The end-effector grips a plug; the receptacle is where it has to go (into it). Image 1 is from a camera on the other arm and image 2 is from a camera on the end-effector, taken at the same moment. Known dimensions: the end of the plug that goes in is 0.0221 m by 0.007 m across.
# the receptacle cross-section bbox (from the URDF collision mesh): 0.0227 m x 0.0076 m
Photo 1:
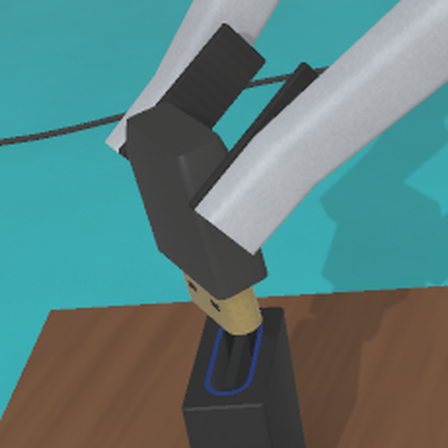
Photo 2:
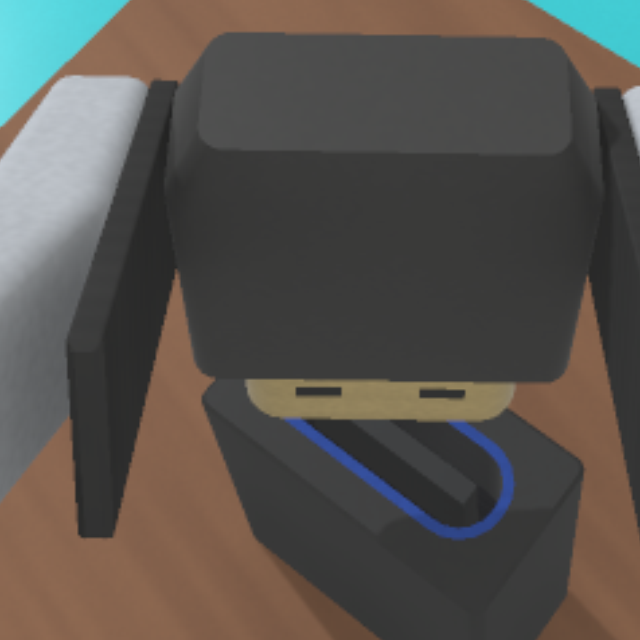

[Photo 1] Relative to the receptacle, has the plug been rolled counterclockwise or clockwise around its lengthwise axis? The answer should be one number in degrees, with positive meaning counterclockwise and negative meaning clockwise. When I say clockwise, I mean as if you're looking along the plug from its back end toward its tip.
37
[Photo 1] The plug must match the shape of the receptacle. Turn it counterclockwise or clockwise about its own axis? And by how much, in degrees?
Clockwise, 37 degrees
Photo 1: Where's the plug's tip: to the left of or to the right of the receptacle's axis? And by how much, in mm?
Left, 0.1 mm
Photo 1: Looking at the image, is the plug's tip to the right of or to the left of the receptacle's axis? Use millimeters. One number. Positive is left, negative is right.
0.1
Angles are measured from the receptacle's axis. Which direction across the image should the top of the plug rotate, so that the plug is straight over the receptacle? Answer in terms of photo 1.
Right
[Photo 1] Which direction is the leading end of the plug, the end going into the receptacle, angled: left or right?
right
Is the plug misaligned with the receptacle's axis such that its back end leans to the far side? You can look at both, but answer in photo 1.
Yes
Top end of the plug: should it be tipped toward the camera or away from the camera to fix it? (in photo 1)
toward
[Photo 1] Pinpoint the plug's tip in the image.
(225, 308)
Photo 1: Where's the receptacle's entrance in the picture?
(234, 354)
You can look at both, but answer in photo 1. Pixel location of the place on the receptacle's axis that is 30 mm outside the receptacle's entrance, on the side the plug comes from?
(211, 229)
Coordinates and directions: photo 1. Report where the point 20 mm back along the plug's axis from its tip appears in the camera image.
(200, 224)
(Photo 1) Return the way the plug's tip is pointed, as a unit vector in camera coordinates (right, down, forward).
[0.16, 0.88, 0.44]
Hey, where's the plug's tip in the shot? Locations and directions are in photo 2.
(380, 380)
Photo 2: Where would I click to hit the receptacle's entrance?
(389, 431)
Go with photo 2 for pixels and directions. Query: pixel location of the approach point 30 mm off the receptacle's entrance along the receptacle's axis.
(369, 288)
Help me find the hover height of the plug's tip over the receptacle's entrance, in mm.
11.6 mm
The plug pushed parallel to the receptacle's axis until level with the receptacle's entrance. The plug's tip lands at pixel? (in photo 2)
(387, 430)
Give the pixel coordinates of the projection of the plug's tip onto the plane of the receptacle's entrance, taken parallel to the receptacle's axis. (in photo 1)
(234, 355)
